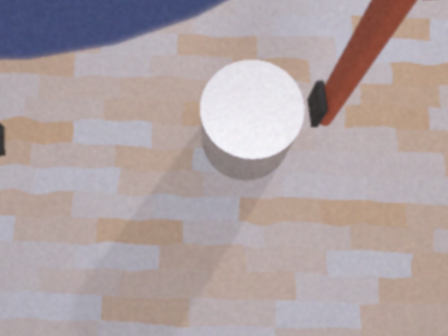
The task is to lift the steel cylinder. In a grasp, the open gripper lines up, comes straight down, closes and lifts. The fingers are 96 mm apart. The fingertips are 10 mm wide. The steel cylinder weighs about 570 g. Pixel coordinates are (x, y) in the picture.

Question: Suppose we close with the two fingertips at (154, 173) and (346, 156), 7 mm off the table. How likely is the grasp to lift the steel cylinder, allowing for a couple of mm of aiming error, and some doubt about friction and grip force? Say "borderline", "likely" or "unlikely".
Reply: borderline
